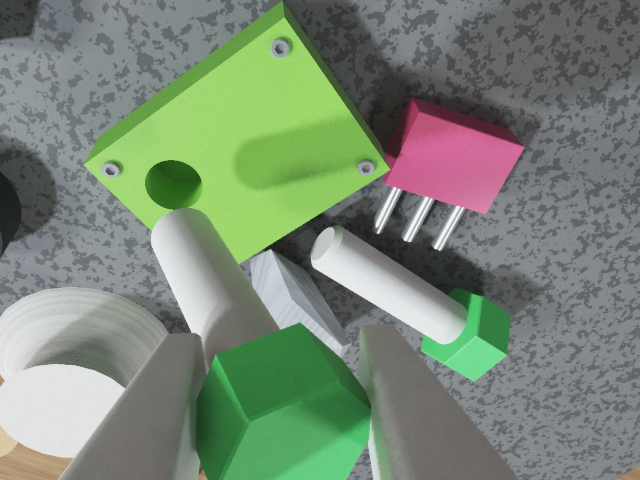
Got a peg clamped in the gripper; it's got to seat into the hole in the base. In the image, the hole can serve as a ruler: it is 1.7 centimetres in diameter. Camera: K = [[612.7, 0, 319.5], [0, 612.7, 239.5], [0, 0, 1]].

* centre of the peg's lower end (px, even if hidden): (180, 231)
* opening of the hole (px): (173, 185)
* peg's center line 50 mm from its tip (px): (245, 349)
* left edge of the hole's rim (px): (145, 178)
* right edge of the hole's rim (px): (202, 192)
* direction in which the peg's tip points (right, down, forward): [-0.44, -0.50, 0.74]
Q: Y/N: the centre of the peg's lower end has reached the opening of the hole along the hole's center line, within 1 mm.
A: no
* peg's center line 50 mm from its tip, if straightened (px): (152, 366)
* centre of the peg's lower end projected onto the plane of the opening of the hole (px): (189, 189)
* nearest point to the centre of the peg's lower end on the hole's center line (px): (163, 227)
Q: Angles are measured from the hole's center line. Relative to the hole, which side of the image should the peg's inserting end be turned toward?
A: Right
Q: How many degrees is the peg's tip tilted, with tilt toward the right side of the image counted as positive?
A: -21°
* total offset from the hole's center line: 4.6 mm
